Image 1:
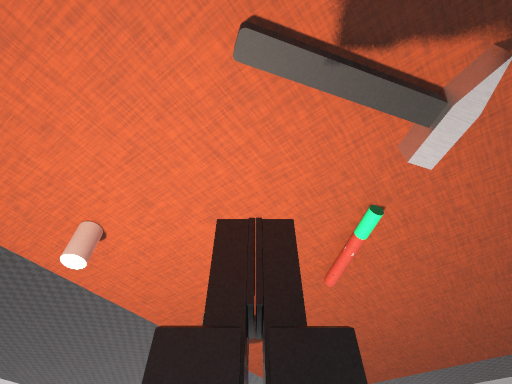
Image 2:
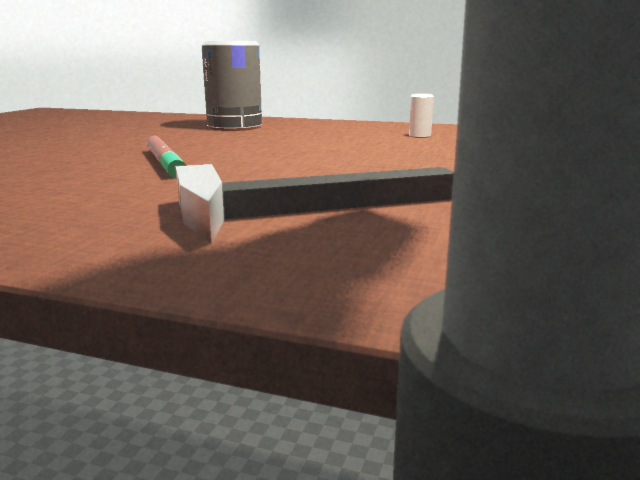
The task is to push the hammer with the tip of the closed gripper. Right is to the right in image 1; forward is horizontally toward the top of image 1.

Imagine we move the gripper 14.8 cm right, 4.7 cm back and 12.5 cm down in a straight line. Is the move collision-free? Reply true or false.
true
